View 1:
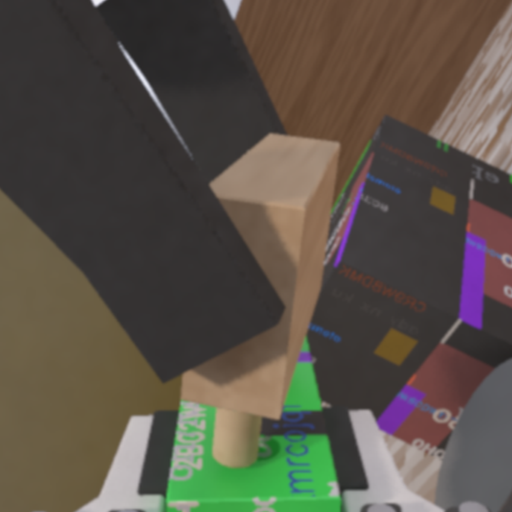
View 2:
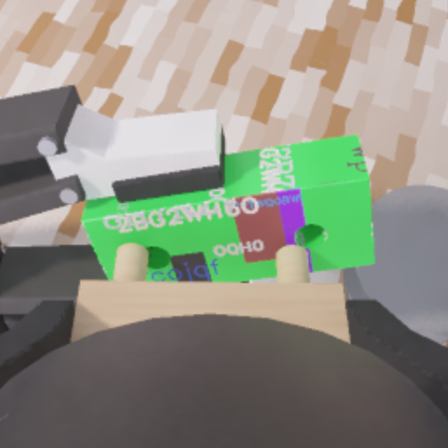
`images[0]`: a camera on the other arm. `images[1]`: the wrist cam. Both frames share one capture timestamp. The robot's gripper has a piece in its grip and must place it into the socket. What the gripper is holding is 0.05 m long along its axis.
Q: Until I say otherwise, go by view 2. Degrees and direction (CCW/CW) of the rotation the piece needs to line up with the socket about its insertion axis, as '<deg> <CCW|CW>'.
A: 12 CCW
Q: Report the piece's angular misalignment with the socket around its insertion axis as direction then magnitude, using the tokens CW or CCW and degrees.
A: CW 12
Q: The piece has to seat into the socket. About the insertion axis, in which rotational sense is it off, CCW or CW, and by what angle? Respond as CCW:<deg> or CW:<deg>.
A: CW:12
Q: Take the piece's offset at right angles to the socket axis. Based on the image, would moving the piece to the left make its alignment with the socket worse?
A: Yes
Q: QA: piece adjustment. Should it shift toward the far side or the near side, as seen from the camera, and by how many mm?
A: Near side, 1 mm
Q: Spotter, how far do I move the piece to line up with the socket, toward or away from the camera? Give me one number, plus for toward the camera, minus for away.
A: +1 mm
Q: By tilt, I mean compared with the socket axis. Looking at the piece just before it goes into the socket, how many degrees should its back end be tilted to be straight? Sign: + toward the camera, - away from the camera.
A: +7°
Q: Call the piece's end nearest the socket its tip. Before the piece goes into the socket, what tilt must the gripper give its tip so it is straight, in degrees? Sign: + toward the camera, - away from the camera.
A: -7°
